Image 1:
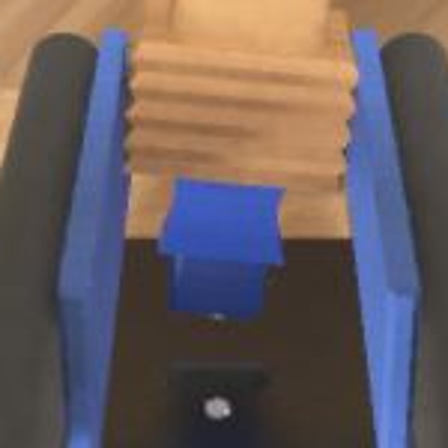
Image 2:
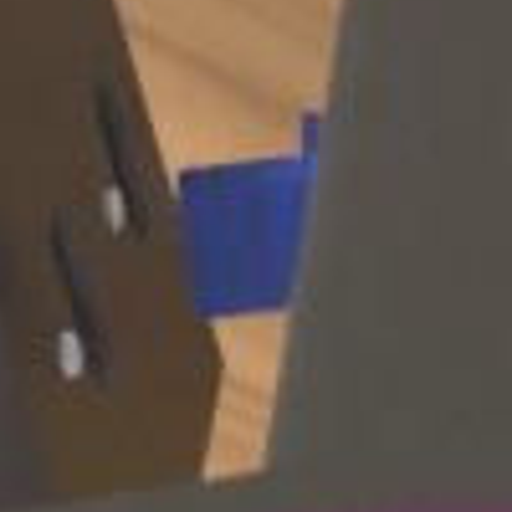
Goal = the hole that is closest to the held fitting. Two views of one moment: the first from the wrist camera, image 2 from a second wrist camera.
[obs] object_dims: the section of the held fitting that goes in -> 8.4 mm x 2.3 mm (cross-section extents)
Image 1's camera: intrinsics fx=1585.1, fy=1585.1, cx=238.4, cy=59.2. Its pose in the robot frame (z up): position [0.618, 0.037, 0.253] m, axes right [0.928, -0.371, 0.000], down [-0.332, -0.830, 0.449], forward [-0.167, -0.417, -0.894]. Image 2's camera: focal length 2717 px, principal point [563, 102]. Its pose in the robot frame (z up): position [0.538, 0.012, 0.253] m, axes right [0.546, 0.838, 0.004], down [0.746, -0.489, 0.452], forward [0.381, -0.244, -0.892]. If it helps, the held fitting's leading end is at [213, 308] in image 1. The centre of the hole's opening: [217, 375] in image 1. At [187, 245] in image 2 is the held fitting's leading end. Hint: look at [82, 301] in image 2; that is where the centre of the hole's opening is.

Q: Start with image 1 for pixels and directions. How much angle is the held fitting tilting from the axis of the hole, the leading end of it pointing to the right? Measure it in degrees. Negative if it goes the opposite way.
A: -6
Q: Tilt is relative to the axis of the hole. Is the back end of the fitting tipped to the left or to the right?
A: right
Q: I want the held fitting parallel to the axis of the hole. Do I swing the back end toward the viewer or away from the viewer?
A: toward
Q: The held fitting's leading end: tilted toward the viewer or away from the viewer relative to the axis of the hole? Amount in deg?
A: toward, 5 degrees
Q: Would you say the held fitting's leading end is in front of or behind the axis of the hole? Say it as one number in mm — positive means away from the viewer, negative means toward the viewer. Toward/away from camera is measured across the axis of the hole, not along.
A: 3.1
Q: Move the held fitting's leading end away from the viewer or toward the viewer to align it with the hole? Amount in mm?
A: toward, 3.1 mm
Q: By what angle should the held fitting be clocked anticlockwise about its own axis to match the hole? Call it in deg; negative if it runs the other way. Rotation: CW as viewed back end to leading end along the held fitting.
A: 0
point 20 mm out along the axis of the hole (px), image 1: [216, 184]
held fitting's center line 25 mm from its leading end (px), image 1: [244, 52]
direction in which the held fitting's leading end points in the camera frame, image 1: [-0.11, 0.92, 0.37]
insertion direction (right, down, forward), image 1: [0.00, 0.89, 0.45]
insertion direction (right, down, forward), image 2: [-0.98, 0.18, 0.09]
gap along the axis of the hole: 5.1 mm
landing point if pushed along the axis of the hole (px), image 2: [89, 263]
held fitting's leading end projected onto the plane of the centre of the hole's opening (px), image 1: [213, 354]
